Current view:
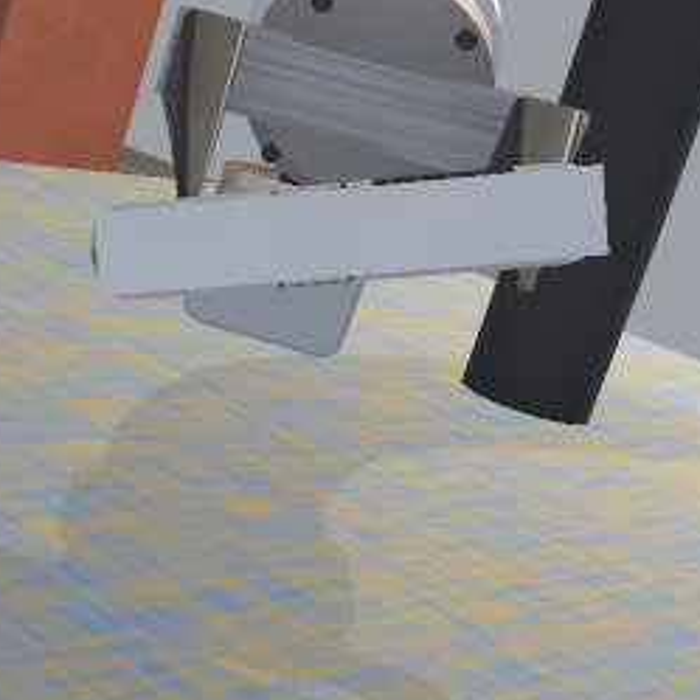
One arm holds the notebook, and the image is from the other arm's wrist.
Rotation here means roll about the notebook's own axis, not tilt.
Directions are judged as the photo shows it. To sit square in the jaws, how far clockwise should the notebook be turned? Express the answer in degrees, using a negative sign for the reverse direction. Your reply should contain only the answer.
21
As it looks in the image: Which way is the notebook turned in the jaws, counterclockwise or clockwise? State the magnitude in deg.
21° counterclockwise
